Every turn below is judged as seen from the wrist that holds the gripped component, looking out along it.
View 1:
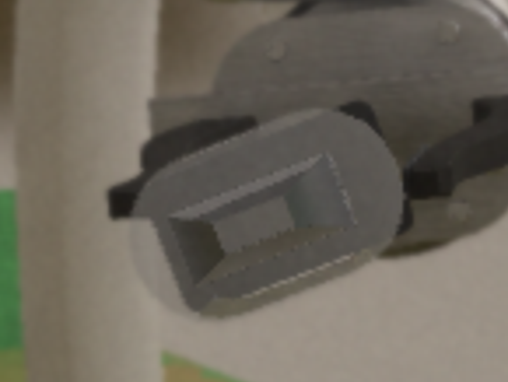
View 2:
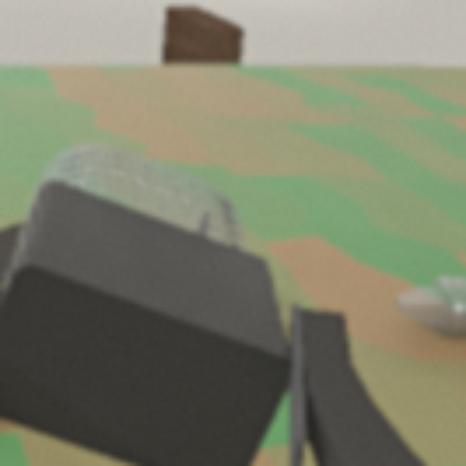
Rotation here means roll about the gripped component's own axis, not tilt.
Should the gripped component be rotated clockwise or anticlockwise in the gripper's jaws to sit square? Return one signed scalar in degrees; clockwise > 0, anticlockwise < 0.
-18
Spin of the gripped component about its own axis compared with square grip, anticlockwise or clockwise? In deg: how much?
18 deg clockwise
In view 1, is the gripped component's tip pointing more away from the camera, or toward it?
toward
